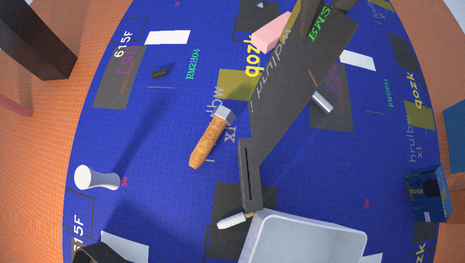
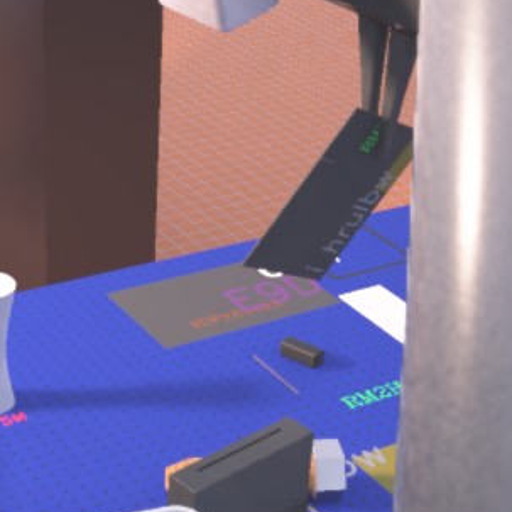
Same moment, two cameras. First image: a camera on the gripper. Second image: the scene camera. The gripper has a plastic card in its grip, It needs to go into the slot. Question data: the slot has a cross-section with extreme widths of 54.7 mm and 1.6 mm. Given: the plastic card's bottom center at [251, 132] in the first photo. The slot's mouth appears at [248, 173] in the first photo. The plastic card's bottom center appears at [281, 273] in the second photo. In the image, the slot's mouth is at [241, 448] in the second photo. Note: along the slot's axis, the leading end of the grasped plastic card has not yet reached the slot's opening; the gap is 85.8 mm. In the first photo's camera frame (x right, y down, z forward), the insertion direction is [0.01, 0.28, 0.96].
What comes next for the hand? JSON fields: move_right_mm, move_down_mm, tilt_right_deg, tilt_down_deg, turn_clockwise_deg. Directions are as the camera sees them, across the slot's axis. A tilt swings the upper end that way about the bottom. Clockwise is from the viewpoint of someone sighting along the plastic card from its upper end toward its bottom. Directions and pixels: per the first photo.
{"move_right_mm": 3.8, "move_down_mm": 19.6, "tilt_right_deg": -18, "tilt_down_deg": 23, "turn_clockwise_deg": -7}
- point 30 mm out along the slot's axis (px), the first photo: [250, 170]
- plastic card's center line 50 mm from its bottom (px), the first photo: [288, 67]
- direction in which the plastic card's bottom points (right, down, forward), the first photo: [-0.30, 0.62, 0.73]
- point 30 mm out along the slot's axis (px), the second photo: [245, 395]
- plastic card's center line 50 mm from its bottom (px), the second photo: [345, 187]
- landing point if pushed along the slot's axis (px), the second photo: [267, 432]
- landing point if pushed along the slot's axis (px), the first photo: [244, 154]

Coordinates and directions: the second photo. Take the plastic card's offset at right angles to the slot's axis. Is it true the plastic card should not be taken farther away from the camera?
Yes

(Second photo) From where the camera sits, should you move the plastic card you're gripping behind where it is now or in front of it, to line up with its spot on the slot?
In front
